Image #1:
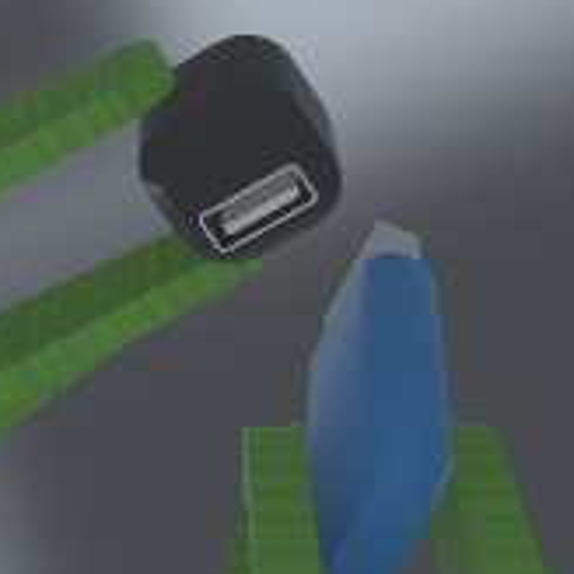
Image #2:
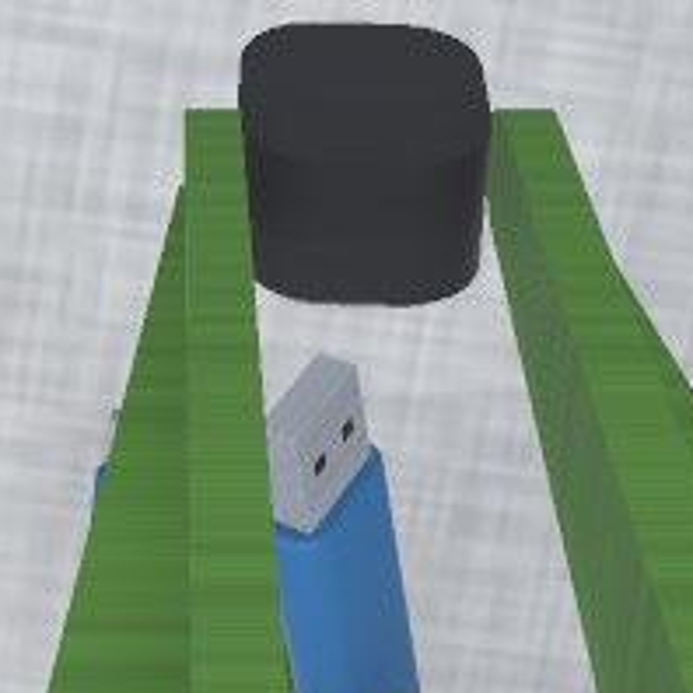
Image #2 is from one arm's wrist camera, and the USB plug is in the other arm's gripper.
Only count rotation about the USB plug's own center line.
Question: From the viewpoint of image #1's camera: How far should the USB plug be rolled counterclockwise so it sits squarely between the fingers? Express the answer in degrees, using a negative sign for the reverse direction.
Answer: +25
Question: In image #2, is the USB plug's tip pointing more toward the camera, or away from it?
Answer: toward
